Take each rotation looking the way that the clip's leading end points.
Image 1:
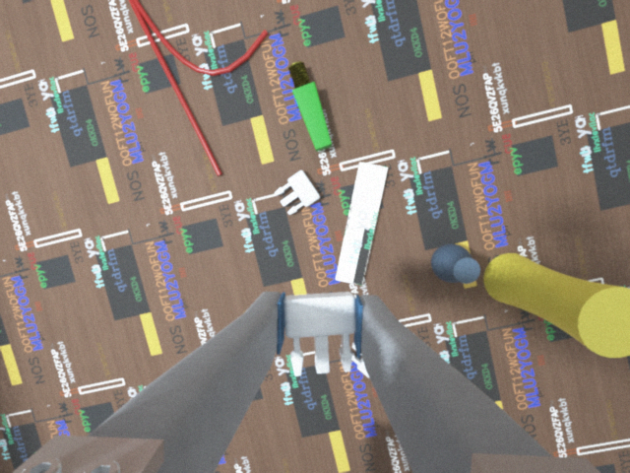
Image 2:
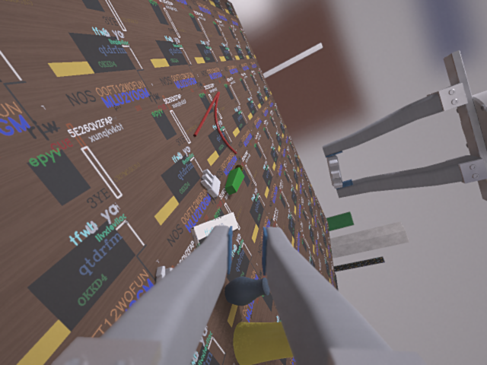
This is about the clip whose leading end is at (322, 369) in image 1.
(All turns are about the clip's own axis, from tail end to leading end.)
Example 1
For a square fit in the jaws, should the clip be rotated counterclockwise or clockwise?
Clockwise

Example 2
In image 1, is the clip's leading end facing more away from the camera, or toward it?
Away
